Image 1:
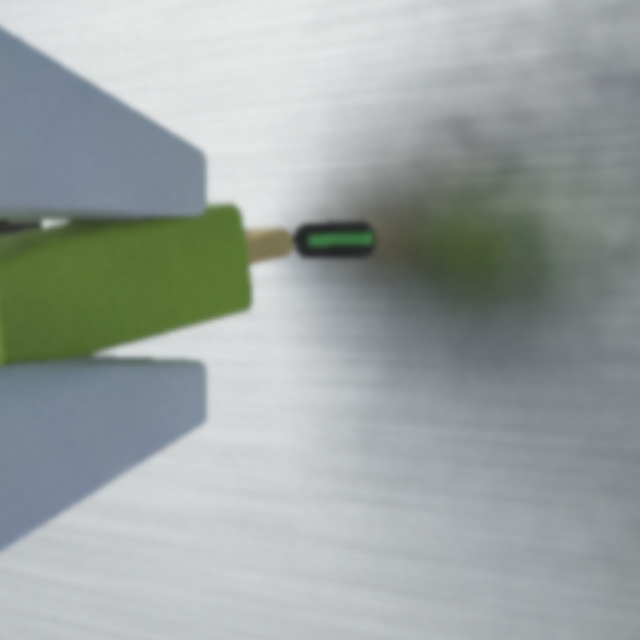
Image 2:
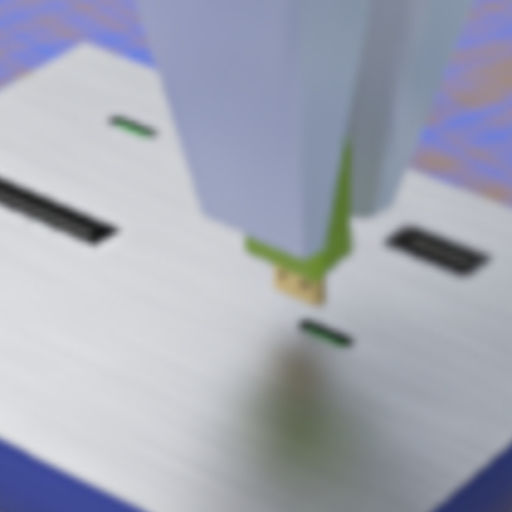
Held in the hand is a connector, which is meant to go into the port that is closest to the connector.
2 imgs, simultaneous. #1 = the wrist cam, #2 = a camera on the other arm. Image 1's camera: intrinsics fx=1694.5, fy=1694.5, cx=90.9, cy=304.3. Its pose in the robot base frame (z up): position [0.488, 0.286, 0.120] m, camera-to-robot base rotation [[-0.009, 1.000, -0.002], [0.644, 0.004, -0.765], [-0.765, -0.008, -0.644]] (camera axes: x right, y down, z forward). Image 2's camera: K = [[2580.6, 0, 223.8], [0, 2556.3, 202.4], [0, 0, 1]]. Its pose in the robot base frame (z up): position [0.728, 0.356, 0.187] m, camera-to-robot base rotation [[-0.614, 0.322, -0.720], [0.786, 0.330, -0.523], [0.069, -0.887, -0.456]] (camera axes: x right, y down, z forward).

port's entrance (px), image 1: [333, 240]
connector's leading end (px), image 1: [257, 242]
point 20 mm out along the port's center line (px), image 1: [148, 260]
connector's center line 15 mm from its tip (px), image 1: [118, 275]
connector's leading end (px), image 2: [300, 295]
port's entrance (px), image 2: [325, 333]
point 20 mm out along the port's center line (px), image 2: [329, 205]
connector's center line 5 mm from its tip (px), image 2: [298, 265]
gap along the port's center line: 4.1 mm
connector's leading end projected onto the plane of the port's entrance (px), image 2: [299, 320]
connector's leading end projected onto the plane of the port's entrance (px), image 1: [292, 238]
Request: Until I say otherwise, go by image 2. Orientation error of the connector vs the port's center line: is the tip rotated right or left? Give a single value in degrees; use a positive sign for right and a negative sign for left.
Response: 3
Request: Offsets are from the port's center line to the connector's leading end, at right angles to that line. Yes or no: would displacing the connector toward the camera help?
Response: Yes
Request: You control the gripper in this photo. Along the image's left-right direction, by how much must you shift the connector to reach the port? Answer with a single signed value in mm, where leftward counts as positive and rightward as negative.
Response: -3.5 mm
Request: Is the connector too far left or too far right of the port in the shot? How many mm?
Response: Left, 3.5 mm
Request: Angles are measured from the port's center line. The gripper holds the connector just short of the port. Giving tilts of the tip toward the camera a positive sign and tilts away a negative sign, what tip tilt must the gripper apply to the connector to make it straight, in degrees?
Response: +4°
